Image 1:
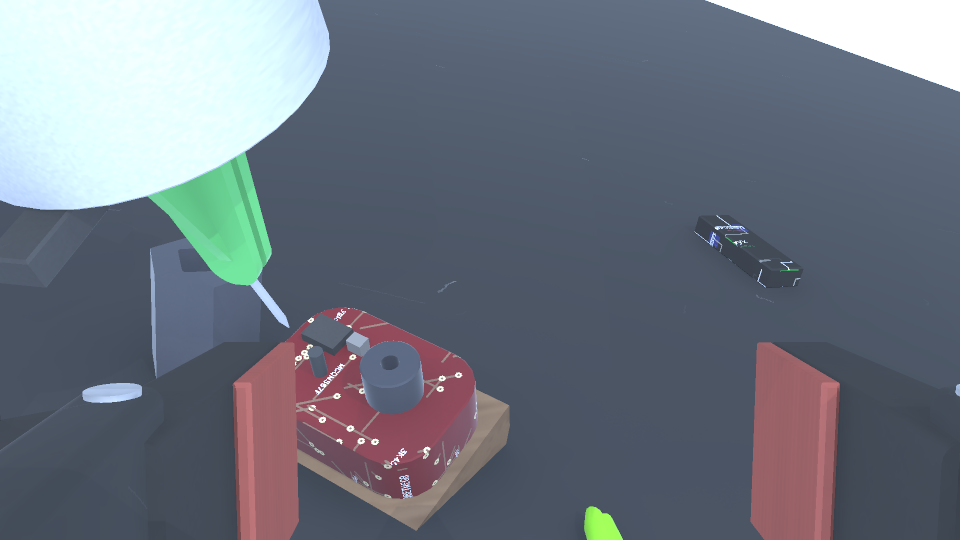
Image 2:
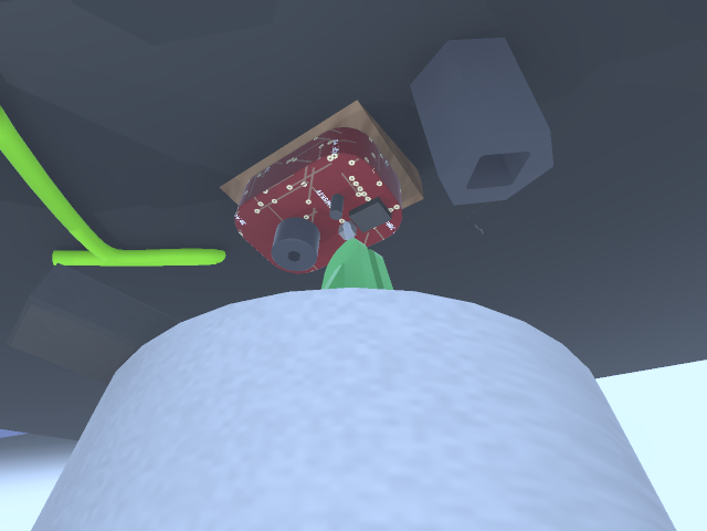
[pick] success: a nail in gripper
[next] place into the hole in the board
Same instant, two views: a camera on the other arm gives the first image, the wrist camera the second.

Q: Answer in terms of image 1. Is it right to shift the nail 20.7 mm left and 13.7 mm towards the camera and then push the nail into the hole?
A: Not yet. That move goes the wrong way. Swing the nail's tail end 18° right and 8° towards the camera, pivoting on its tip. Move the nail 20.7 mm right and 13.7 mm towards the camera. Then guide it straight in.
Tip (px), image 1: (288, 327)
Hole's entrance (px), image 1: (389, 362)
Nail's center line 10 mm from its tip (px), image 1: (266, 298)
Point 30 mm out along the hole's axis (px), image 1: (373, 270)
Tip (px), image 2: (345, 221)
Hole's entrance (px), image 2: (294, 256)
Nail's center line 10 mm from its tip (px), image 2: (350, 237)
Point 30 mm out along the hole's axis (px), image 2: (278, 338)
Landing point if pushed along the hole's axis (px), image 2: (346, 209)
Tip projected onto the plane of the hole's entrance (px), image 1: (292, 341)
